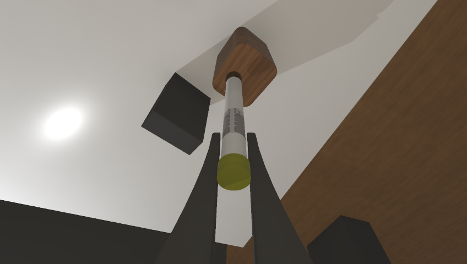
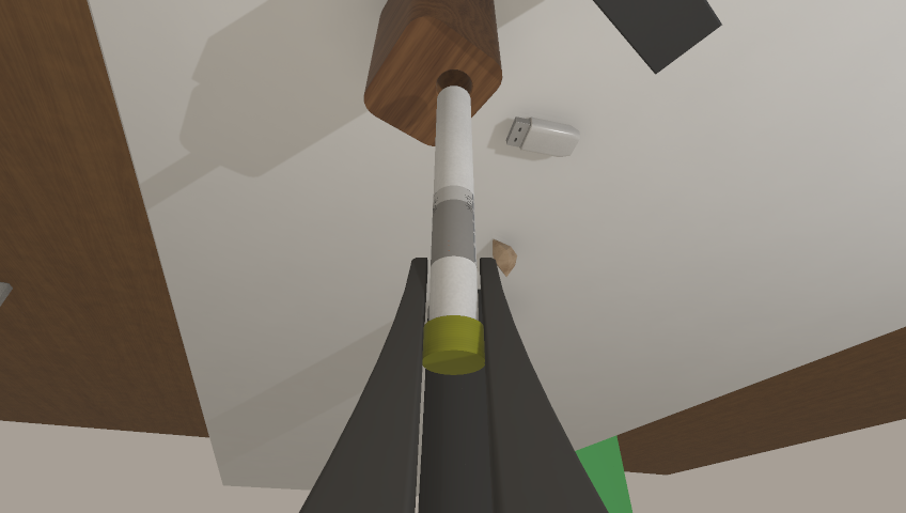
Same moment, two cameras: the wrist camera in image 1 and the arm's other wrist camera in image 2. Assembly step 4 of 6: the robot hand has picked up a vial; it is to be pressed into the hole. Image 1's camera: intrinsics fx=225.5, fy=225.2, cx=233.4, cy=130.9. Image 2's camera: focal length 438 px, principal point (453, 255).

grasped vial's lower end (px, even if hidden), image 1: (233, 83)
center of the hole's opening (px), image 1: (233, 79)
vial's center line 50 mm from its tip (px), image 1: (233, 115)
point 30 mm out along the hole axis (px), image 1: (233, 95)
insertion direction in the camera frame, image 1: [0.00, -0.58, 0.81]
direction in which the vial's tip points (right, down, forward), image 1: [0.00, -0.58, 0.82]
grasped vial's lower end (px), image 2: (453, 99)
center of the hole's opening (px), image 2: (453, 87)
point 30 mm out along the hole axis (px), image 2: (453, 137)
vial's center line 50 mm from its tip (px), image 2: (453, 196)
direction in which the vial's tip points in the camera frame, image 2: [0.00, -0.81, 0.59]
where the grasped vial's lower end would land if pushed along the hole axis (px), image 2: (453, 86)
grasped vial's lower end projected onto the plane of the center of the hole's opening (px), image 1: (233, 79)

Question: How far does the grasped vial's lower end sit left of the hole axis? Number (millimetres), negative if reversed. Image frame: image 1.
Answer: 0.0

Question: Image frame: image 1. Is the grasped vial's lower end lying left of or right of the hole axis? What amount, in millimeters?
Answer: 0.0 mm

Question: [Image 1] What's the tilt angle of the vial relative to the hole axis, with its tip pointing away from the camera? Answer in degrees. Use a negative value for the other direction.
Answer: 0
